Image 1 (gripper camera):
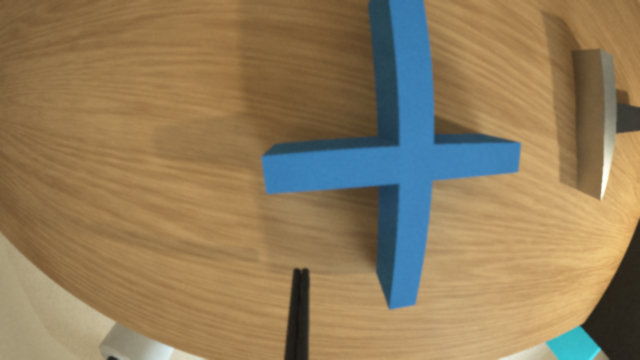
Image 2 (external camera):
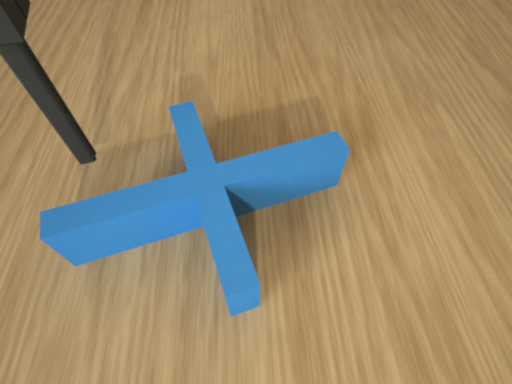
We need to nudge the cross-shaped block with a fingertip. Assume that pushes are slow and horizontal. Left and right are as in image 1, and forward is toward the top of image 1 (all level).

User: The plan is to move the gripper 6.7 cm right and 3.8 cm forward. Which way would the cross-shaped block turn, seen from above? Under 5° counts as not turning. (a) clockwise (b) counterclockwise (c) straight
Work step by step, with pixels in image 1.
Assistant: The push goes from (301, 273) to (430, 206).
In image 1, it goes mostly right.
The center of mass is at (402, 155).
The push's line passes below the center of mass.
Pushing right, below the center of mass, turns it counterclockwise.
Answer: b
